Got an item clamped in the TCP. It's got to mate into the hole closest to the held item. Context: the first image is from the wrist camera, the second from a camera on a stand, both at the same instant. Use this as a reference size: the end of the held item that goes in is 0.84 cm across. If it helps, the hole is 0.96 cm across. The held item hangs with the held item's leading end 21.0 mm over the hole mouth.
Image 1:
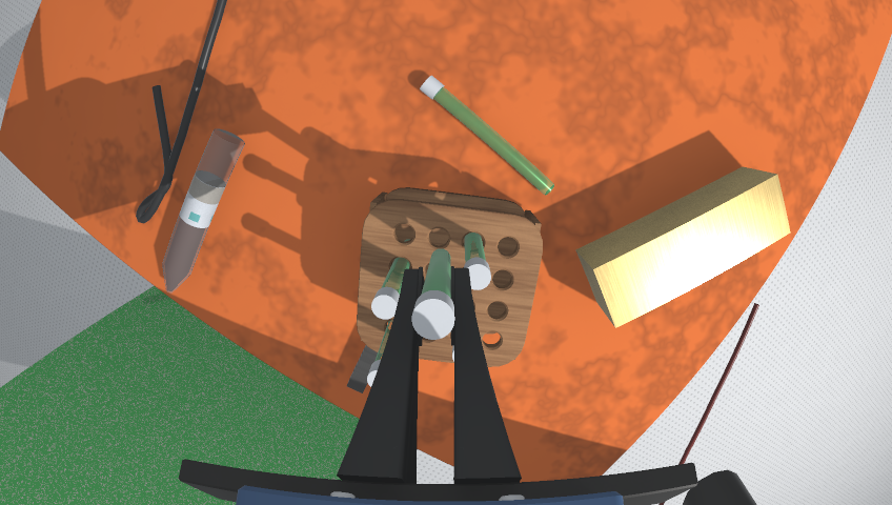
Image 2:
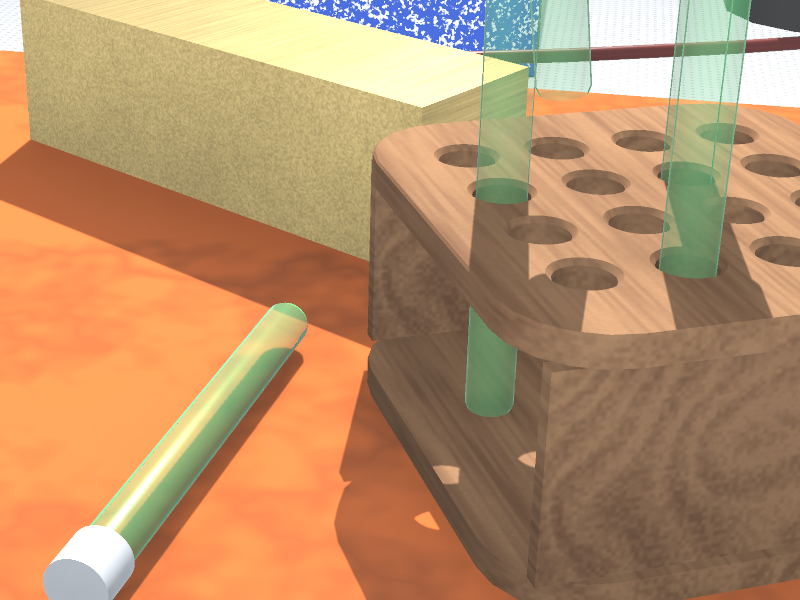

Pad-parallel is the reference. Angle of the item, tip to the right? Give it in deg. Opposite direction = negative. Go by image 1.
-1
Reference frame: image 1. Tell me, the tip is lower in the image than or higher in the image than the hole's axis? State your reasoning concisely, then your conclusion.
Tip at [440, 257], hole at [438, 238]
Gap along the axis ≈ 21.0 mm
Pushed straight in, it lands at [442, 245]
Its miss has a component of 6.9 px toward the bottom of the picture
Scale that way ≈ 2.05 px/mm
Offset = 6.9 / 2.05 = 3.4 mm
Answer: Lower
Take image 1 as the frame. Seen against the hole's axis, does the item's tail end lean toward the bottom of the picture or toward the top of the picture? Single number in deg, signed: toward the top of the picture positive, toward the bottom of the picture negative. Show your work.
Tip at [440, 257]
50 mm back along its center line: [437, 283]
If it were straight, that would be at [434, 301]
The difference has a component of 18.4 px toward the top of the picture
At about 2.89 px/mm, that's 18.4 / 2.89 = 6.4 mm
Its tail end leans asin(6.4 / 50) = 7° that way, so its tip points toward the bottom of the picture
Answer: 7
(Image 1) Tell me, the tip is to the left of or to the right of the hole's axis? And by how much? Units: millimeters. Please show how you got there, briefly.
Tip at [440, 257], hole at [438, 238]
Gap along the axis ≈ 21.0 mm
Pushed straight in, it lands at [442, 245]
Its miss has a component of 4.1 px to the right
Scale that way ≈ 2.11 px/mm
Offset = 4.1 / 2.11 = 1.9 mm
Answer: 1.9 mm right
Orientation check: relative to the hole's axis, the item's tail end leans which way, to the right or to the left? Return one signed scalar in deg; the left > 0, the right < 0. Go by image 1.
-1
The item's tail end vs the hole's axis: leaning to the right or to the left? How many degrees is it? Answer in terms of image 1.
1° right
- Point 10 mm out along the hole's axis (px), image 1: [437, 243]
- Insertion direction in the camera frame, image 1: [0.03, -0.27, 0.96]
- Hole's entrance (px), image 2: [541, 229]
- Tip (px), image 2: [563, 91]
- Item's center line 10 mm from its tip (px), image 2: [560, 27]
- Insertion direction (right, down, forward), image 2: [-0.03, 0.90, 0.43]
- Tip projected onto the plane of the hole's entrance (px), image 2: [553, 222]
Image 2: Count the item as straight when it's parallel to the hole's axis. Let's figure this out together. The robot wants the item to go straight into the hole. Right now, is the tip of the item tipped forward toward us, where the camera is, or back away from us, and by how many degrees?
Back away from us, 3 degrees.
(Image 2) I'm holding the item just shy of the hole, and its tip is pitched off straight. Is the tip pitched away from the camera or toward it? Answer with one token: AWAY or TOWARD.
AWAY
